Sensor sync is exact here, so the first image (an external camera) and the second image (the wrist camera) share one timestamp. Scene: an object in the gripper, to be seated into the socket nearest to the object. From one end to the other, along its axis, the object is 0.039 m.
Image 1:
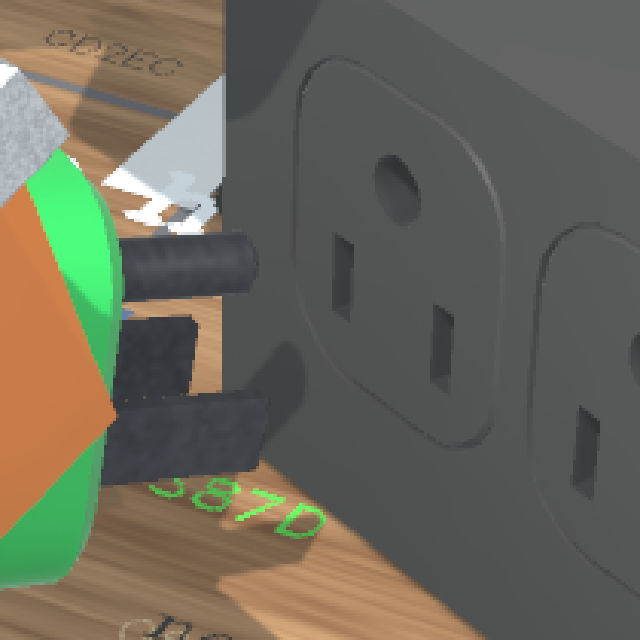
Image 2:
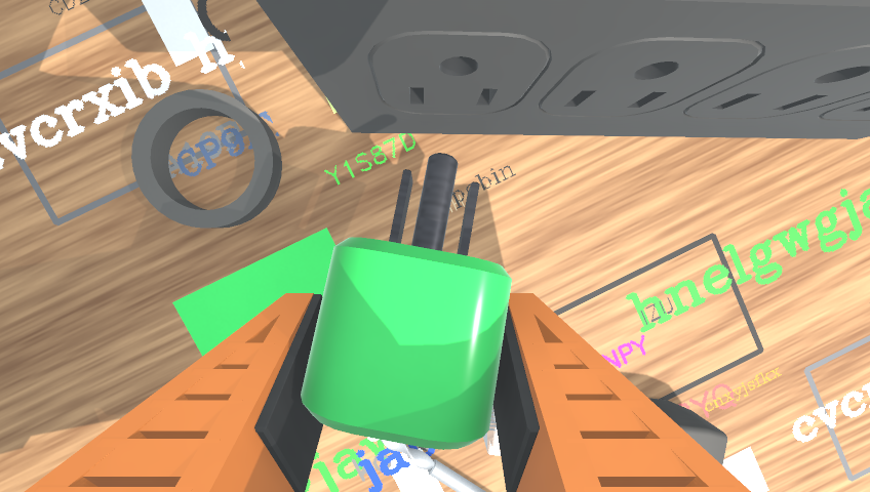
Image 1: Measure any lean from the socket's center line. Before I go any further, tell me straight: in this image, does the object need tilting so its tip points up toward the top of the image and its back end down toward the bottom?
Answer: Yes
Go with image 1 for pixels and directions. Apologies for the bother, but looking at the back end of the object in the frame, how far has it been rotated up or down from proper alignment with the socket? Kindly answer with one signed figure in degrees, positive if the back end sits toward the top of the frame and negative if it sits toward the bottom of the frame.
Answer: +14.7°
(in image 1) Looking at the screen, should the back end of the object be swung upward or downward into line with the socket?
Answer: downward
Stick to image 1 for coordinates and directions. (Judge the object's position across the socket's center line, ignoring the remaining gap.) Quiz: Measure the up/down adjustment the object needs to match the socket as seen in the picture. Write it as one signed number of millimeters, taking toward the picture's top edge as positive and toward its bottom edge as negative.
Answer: +1 mm
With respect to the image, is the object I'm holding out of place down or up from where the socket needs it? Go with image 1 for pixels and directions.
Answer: down
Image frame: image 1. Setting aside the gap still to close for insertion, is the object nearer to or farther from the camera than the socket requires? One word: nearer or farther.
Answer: farther
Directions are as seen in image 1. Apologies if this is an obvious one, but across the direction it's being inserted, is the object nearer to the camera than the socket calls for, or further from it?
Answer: further
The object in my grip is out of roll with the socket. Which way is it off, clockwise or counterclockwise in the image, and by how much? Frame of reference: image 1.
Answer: Counterclockwise, by 2.5°.
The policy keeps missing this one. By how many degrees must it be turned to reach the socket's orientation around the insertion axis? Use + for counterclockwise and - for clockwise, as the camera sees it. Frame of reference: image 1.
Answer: -2.5°
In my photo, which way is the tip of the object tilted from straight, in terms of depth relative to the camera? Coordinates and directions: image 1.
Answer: Toward the camera
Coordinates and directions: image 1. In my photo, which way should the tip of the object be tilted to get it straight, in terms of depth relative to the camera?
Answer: Away from the camera
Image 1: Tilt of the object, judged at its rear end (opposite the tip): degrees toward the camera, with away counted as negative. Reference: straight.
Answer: -2.3°
